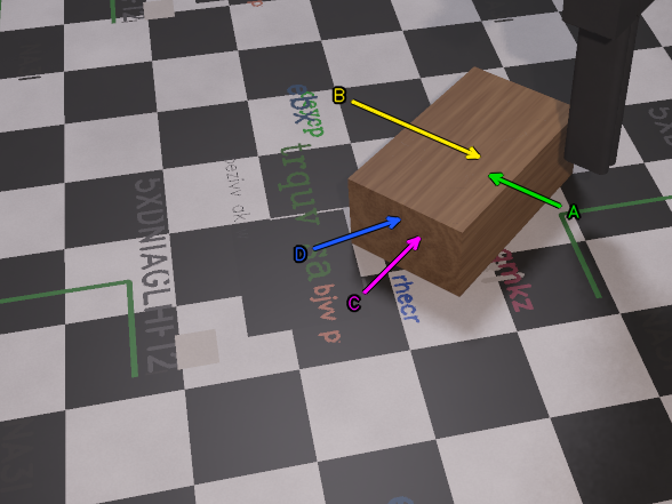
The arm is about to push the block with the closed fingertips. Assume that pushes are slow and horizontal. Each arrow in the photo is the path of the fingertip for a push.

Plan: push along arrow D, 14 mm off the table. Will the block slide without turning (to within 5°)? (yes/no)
yes
